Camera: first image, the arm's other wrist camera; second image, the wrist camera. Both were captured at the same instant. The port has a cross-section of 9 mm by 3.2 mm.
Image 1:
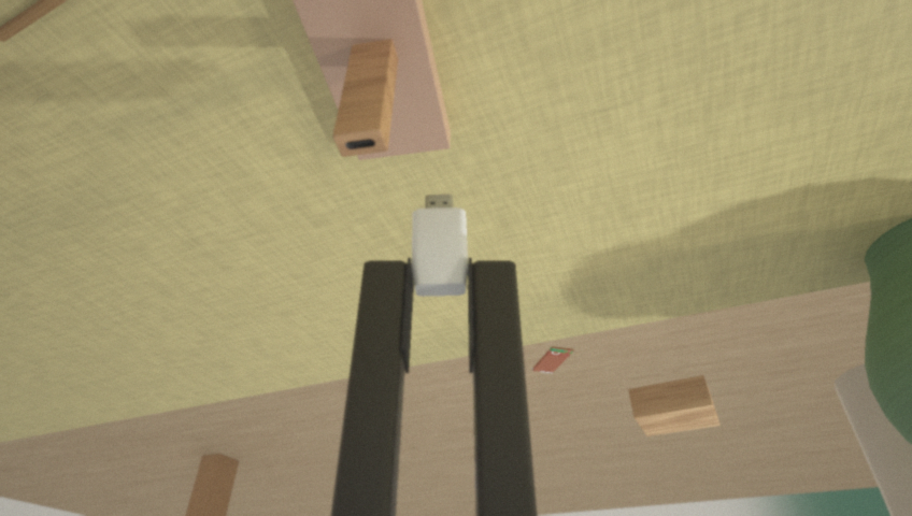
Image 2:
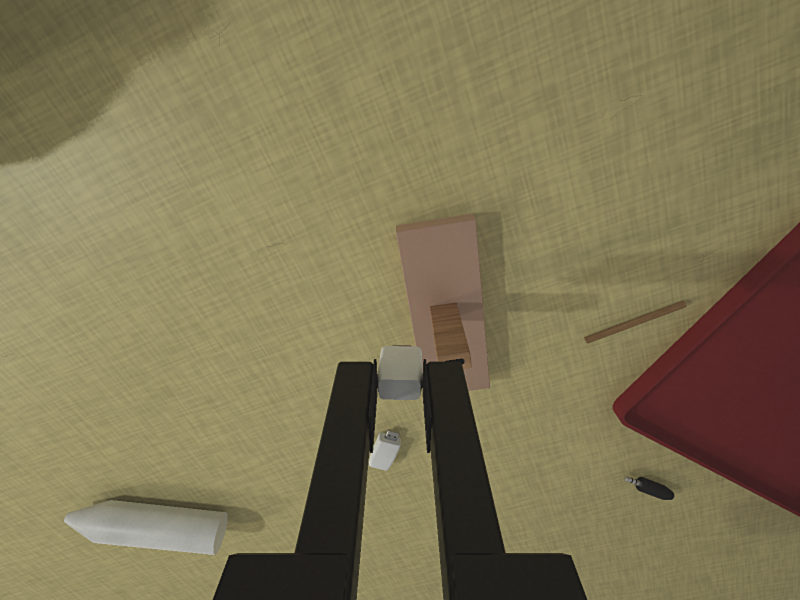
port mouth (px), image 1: (360, 144)
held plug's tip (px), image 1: (438, 196)
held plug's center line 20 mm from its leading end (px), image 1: (439, 254)
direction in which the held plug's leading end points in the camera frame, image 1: [-0.03, -0.87, 0.50]
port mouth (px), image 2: (454, 362)
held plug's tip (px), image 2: (401, 347)
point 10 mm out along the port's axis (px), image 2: (457, 377)
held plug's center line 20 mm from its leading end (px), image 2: (400, 372)
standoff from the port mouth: 8.2 mm
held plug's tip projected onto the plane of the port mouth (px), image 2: (401, 336)
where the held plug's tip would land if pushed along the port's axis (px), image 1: (439, 176)
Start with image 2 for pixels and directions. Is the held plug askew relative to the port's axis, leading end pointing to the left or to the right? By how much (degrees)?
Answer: 1° right
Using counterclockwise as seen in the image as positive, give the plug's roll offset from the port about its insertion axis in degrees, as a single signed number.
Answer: -9
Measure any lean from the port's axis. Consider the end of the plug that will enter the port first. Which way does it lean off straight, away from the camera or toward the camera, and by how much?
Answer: Away from the camera, 7°
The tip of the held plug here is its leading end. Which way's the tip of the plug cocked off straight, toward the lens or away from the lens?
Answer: Away
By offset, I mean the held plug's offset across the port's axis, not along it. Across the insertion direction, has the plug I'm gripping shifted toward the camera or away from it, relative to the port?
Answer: It has shifted toward the camera.
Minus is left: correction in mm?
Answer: 20.5 mm
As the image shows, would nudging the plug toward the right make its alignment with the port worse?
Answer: No
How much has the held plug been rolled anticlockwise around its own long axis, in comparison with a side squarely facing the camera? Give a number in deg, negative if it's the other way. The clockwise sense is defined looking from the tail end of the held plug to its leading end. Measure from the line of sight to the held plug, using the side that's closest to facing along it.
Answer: 3
